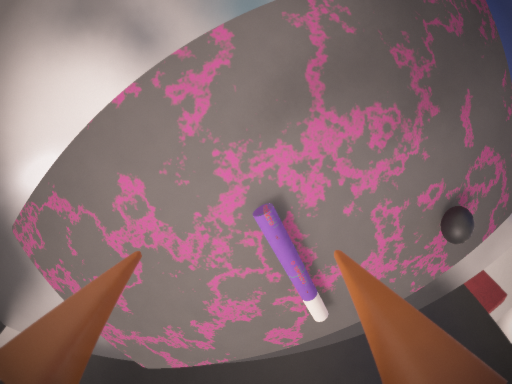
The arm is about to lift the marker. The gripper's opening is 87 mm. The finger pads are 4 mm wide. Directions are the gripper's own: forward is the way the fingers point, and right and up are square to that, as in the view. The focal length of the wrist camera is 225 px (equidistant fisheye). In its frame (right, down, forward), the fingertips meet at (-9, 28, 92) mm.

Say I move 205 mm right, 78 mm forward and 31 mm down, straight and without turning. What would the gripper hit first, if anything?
The ball

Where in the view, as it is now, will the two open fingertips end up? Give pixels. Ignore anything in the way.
(416, 217) and (467, 211)

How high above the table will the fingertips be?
-2 mm

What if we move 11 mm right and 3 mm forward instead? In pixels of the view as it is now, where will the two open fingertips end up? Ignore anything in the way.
(164, 252) and (354, 247)

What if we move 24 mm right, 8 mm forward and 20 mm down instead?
(199, 278) and (365, 270)

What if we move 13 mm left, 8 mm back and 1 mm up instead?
(110, 260) and (308, 266)

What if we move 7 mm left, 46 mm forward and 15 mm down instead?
(166, 231) and (298, 230)

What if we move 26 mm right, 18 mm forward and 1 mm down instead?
(201, 236) and (368, 229)

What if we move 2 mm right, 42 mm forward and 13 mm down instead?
(175, 232) and (313, 229)

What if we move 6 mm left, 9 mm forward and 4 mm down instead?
(140, 249) and (315, 249)
